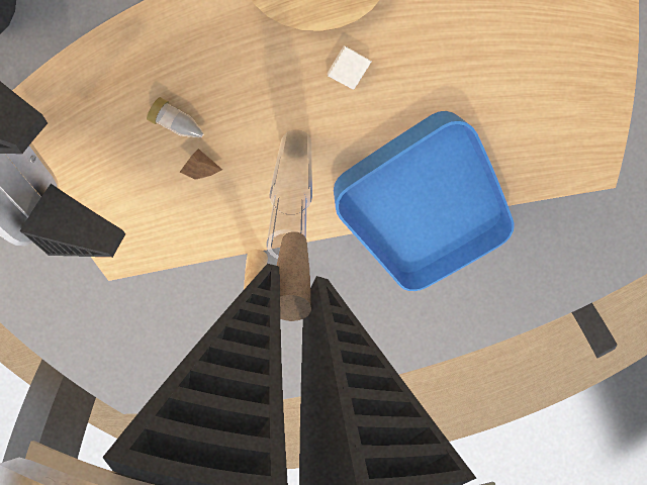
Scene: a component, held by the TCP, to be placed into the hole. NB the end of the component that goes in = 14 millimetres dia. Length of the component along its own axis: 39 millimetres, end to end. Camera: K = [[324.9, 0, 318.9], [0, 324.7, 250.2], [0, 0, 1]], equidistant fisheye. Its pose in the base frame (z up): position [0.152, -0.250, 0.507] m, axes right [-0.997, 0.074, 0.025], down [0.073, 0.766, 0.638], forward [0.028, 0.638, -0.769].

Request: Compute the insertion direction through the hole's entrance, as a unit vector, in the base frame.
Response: [0.00, 0.00, -1.00]
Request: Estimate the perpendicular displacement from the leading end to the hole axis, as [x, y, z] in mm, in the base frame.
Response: [4.7, 5.3, 0.0]
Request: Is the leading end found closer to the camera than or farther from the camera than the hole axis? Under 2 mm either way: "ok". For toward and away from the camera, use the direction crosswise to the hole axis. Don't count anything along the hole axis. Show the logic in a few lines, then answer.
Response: Leading end at (294, 241), hole at (286, 245)
Gap along the axis ≈ 4.3 mm
Pushed straight in, it lands at (294, 236)
Its miss has a component of 10.2 px closer to the camera
Scale that way ≈ 1.68 px/mm
Offset = 10.2 / 1.68 = 6.1 mm
=> closer
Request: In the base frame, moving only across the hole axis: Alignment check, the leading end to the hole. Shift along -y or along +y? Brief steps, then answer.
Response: Move right ≈ -3.6 mm, along [-0.98, 0.19, 0.00]
Move farther from the camera ≈ 6.0 mm, along [0.19, 0.98, 0.00]
y: -3.6 × 0.19 + 6.0 × 0.98 = 5.2 mm
=> +y
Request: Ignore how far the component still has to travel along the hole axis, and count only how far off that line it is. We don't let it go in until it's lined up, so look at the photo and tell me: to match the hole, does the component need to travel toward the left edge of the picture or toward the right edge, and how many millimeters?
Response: Toward the left edge, 3.6 mm
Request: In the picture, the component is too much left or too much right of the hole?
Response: Too much right
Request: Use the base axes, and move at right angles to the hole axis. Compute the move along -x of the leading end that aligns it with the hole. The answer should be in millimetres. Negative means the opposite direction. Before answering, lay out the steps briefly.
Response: Move right ≈ -3.6 mm, along [-0.98, 0.19, 0.00]
Move farther from the camera ≈ 6.0 mm, along [0.19, 0.98, 0.00]
x: -3.6 × -0.98 + 6.0 × 0.19 = 4.7 mm
=> -4.7
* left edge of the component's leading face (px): (281, 240)
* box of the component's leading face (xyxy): [281, 231, 306, 251]
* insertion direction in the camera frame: [-0.02, -0.64, 0.77]
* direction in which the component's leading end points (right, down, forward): [-0.02, -0.64, 0.77]
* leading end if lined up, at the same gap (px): (285, 251)
